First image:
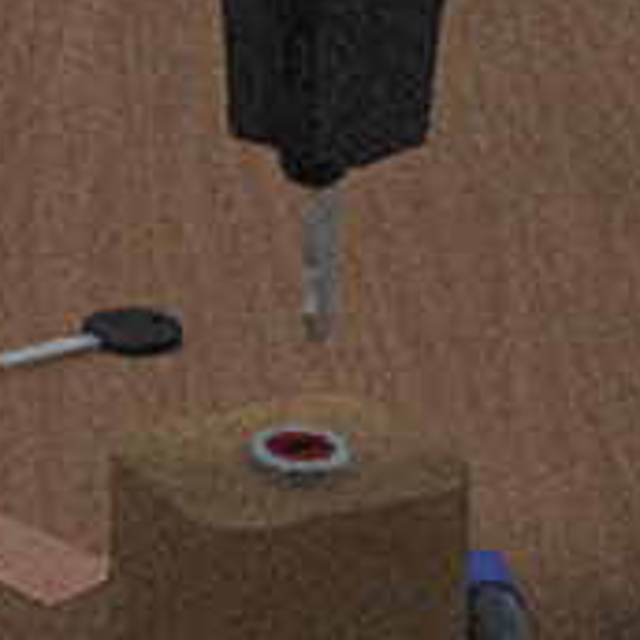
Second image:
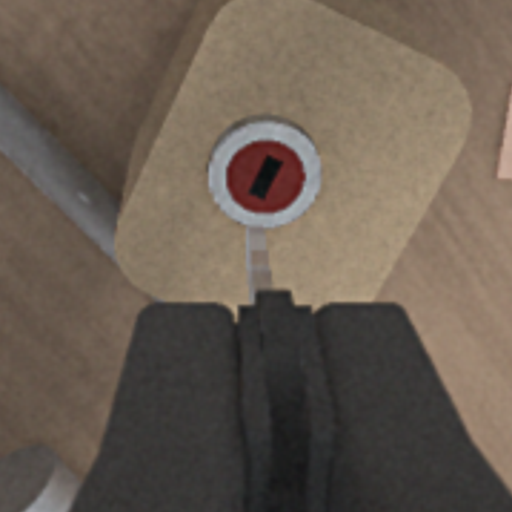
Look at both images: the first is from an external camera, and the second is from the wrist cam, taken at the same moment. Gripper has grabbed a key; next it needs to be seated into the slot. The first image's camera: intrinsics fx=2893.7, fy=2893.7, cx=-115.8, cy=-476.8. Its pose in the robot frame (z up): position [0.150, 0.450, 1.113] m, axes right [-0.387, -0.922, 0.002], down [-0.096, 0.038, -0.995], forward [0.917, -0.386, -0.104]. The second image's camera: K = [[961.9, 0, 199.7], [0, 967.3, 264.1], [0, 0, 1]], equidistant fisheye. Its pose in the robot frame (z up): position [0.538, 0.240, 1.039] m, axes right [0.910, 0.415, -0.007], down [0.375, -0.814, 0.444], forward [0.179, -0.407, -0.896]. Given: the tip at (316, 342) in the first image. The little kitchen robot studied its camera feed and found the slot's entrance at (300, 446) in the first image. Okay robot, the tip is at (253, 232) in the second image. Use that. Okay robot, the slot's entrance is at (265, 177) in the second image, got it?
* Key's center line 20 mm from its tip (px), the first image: (318, 229)
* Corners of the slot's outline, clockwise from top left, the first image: (278, 446), (313, 439), (321, 446), (286, 452)
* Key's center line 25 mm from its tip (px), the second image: (264, 330)
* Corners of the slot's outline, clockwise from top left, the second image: (267, 153), (284, 161), (263, 200), (246, 193)
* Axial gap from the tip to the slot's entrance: 19.3 mm
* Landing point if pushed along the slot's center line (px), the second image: (248, 180)
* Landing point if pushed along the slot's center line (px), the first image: (314, 449)
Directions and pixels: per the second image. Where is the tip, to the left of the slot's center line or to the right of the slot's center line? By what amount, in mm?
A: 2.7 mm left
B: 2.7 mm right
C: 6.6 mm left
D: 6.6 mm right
A
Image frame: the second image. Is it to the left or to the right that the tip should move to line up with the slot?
Right
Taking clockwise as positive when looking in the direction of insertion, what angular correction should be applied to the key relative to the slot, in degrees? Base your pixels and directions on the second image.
25°
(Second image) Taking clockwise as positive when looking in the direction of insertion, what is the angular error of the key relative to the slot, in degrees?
-25°
